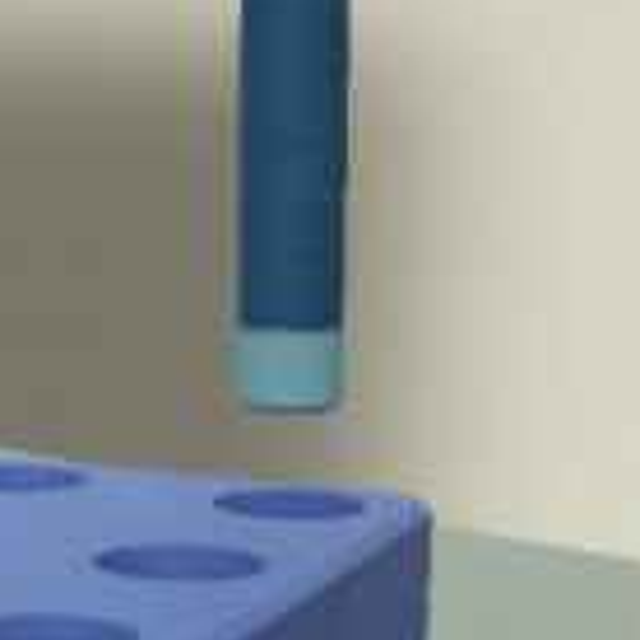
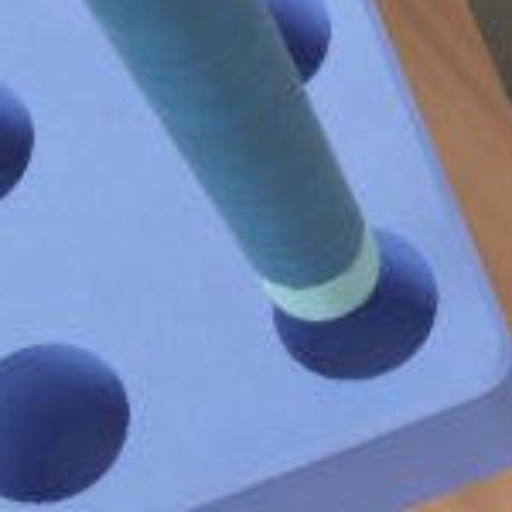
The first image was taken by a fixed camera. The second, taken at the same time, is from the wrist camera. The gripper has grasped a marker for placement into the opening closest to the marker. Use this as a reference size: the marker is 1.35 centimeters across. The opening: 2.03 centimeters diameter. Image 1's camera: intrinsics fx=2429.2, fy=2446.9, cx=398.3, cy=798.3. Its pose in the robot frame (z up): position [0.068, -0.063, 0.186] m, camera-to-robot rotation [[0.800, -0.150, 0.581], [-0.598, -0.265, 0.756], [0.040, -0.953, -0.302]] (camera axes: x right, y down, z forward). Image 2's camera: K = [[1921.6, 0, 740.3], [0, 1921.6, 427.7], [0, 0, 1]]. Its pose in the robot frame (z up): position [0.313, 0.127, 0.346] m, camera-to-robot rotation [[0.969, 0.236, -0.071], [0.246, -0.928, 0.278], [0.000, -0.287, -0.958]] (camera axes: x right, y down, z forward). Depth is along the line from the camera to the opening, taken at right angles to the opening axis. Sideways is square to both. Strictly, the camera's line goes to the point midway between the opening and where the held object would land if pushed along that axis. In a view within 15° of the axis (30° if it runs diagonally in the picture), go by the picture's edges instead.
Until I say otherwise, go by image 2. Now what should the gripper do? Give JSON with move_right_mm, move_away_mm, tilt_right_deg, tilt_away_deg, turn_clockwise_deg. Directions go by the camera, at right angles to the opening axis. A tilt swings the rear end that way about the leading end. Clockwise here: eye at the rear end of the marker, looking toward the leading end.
{"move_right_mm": 1.4, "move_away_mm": -0.1, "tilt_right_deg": 0, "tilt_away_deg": -1, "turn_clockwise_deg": 0}
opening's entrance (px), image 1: (289, 504)
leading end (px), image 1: (289, 407)
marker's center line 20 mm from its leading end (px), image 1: (291, 247)
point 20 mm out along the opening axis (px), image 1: (294, 349)
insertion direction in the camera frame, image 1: [-0.04, 0.95, 0.30]
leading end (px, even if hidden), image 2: (322, 268)
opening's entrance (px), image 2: (355, 302)
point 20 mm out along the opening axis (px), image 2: (321, 240)
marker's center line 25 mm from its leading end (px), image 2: (272, 176)
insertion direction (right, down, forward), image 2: [0.00, 0.29, 0.96]
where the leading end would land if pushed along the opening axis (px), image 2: (344, 307)
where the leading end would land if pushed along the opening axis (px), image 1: (286, 506)
